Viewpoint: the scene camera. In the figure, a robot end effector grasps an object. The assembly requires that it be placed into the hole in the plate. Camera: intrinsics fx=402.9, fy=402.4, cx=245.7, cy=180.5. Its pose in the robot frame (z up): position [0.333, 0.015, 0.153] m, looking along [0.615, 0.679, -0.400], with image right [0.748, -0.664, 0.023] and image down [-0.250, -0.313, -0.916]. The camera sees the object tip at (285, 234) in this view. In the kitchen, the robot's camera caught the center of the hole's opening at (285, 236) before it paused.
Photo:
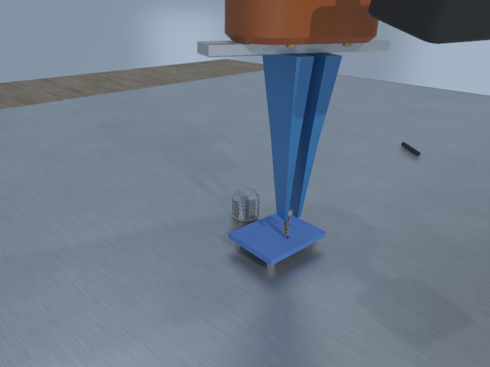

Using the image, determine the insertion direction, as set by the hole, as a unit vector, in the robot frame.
[0.00, 0.00, -1.00]
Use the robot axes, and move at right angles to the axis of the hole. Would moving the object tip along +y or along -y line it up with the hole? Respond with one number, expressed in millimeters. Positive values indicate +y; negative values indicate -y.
0.0
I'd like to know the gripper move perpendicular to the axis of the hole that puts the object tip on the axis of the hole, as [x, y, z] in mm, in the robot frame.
[0.0, 0.0, 0.0]
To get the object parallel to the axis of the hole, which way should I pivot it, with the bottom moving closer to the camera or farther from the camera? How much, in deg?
Unclear from this view: probably between 26 degrees closer and 5 degrees farther. I'd look again from closer, or from another side.
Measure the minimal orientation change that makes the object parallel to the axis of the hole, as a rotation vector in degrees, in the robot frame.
[0, 0, 0]
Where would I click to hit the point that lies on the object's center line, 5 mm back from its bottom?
(286, 227)
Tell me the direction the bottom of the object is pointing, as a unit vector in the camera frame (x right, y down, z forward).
[-0.02, 0.92, 0.40]
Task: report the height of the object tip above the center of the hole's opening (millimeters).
2.0 mm
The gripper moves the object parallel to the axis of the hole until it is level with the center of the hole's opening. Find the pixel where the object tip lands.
(285, 236)
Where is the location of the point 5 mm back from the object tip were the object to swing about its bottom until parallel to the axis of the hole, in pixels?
(286, 227)
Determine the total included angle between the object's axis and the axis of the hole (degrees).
0 degrees
